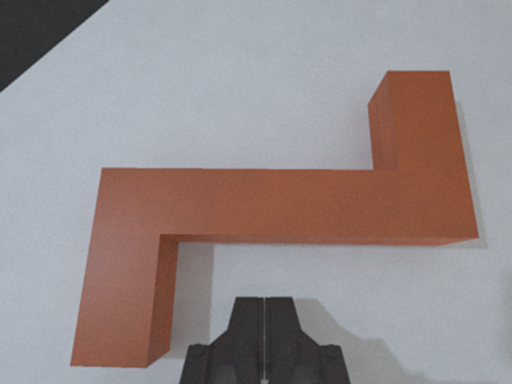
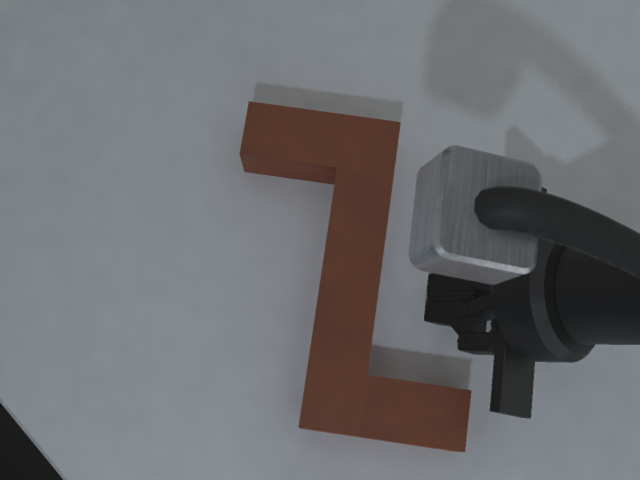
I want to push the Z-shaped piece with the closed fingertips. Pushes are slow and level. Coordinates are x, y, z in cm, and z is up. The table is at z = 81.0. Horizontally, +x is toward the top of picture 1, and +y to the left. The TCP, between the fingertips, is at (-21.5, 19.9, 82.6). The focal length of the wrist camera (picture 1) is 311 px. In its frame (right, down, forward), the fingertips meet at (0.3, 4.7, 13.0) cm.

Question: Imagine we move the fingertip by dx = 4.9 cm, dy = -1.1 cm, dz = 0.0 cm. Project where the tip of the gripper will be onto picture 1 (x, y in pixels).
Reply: (286, 192)

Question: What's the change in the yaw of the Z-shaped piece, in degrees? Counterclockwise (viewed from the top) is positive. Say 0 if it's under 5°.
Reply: 0
